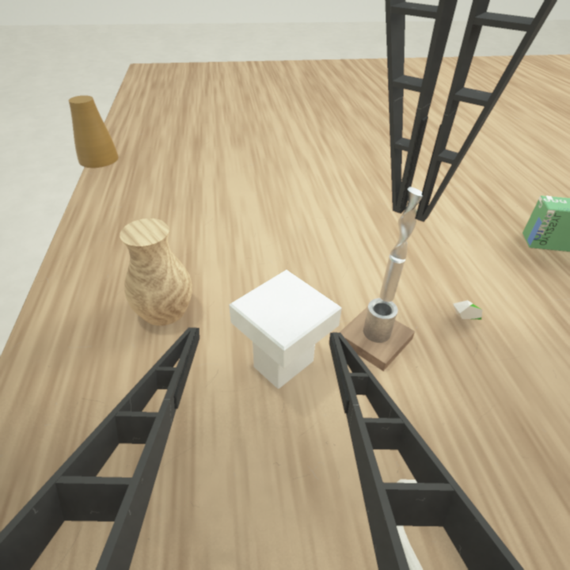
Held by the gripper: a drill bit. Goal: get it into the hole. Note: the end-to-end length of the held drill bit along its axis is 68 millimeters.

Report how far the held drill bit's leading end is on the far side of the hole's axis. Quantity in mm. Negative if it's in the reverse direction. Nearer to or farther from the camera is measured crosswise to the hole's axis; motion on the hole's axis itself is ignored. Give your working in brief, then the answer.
Leading end at (386, 297), hole at (382, 308)
Gap along the axis ≈ 7.1 mm
Pushed straight in, it lands at (384, 306)
Its miss has a component of 1.8 px farther from the camera
Scale that way ≈ 1.26 px/mm
Offset = 1.8 / 1.26 = 1.4 mm
=> 1.4
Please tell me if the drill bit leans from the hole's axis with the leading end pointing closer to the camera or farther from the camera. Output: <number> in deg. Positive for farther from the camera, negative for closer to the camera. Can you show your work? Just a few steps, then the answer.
Leading end at (386, 297)
50 mm back along its center line: (406, 224)
If it were straight, that would be at (406, 217)
The difference has a component of 6.6 px closer to the camera
At about 1.2 px/mm, that's 6.6 / 1.2 = 5.5 mm
Its top leans asin(5.5 / 50) = 6° that way, so its leading end points farther from the camera
=> 6
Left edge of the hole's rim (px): (373, 305)
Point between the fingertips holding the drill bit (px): (410, 214)
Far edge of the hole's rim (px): (384, 302)
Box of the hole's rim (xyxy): [373, 301, 392, 314]
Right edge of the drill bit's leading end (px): (392, 298)
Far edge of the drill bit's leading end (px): (387, 293)
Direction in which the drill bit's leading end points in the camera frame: [0.01, 0.66, 0.75]
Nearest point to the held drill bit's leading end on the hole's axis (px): (385, 298)
